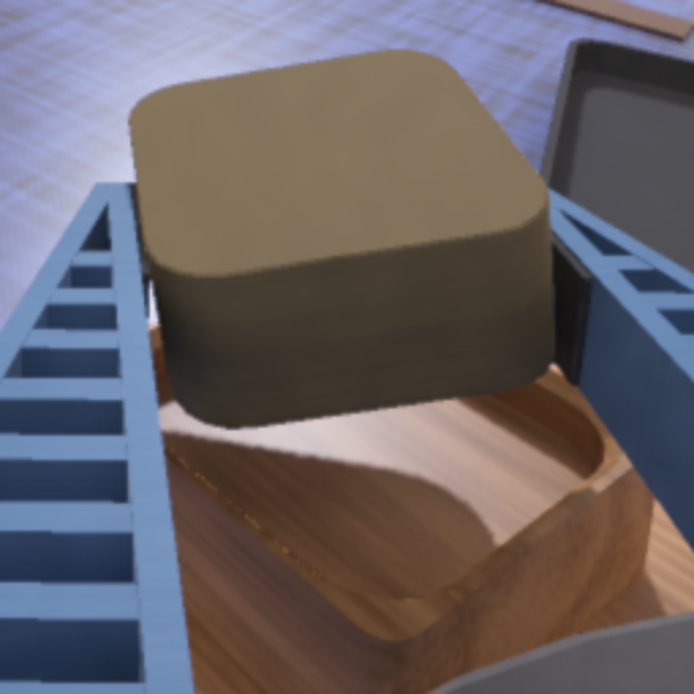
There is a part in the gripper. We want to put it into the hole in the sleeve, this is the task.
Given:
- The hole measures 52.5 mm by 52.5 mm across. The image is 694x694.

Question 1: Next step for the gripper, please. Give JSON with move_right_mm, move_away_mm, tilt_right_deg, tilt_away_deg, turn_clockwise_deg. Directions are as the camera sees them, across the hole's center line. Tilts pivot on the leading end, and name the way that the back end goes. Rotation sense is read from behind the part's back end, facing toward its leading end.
{"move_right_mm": 4.3, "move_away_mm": -4.2, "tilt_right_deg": 9, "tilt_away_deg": 9, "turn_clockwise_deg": -36}
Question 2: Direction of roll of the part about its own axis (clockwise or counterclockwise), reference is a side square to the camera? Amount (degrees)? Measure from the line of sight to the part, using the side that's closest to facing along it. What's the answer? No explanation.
counterclockwise, 9°
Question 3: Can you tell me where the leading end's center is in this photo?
(329,284)
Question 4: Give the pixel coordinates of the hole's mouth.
(353,395)
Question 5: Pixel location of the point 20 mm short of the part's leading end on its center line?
(314,161)
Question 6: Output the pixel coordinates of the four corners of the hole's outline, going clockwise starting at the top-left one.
(88,366), (333,258), (640,427), (385,618)
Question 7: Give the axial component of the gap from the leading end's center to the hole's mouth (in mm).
13.9 mm
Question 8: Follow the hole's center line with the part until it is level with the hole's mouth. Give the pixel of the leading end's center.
(323,372)
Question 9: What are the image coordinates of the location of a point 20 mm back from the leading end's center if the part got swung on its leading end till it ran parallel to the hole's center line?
(338,152)
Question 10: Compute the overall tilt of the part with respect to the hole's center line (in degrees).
12°
